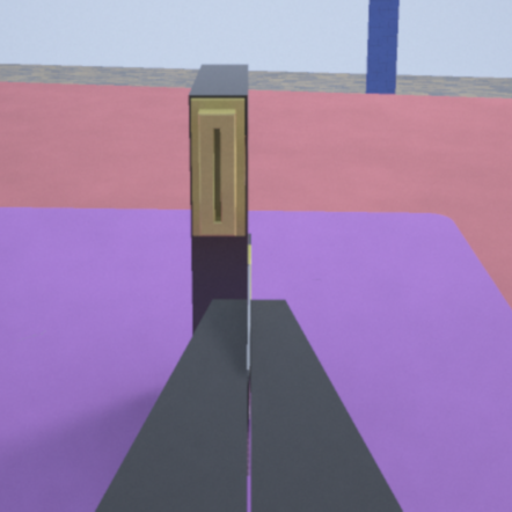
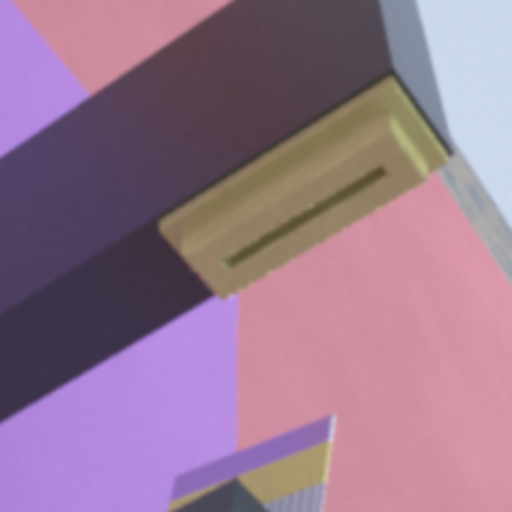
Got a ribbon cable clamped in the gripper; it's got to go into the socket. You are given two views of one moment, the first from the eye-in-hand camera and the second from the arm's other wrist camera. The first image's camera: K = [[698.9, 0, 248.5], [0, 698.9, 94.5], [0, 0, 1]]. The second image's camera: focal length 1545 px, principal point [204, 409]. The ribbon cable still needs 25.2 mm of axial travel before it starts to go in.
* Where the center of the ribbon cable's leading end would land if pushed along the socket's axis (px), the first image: [249, 230]

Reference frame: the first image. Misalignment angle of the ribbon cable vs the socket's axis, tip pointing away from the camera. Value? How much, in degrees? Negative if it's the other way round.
-10.5

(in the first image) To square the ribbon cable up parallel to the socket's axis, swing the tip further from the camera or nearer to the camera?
Further
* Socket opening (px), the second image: [303, 219]
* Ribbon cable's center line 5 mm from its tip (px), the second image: [246, 480]
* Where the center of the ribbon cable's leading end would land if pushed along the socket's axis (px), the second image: [248, 315]
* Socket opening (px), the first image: [217, 176]
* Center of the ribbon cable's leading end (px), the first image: [250, 279]
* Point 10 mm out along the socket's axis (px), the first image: [215, 190]

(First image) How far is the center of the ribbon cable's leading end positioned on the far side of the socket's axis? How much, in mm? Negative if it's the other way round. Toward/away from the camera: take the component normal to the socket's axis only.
12.8
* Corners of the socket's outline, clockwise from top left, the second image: [222, 262], [381, 166], [388, 175], [229, 270]
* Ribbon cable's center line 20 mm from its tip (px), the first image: [249, 351]

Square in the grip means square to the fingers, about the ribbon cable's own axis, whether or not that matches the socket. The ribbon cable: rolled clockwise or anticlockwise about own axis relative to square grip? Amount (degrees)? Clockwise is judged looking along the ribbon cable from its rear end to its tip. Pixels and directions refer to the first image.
0.0°
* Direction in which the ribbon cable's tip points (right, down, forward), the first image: [0.01, -0.37, 0.93]
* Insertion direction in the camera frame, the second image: [0.00, -0.63, 0.78]

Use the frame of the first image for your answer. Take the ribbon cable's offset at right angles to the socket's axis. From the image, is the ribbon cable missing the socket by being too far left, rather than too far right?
No

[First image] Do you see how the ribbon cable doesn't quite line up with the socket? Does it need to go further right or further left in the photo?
It needs to go further left.
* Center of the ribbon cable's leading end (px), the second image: [252, 447]
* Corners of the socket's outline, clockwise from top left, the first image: [213, 128], [220, 128], [221, 222], [214, 222]
